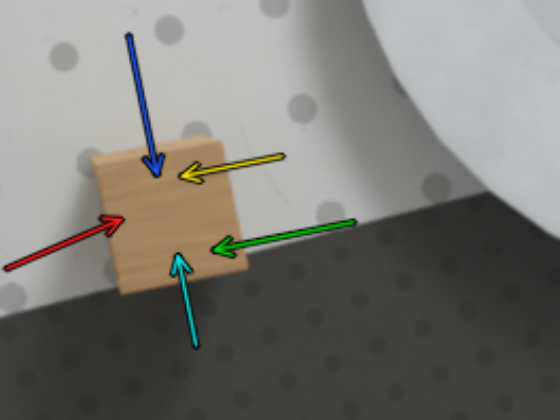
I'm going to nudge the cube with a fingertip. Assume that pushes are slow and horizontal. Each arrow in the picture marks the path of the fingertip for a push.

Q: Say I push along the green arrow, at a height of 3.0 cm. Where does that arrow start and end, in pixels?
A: From [353, 222] to [214, 250]

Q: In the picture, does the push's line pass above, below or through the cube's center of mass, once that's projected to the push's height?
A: Below it

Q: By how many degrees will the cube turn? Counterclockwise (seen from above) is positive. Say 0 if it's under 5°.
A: -19
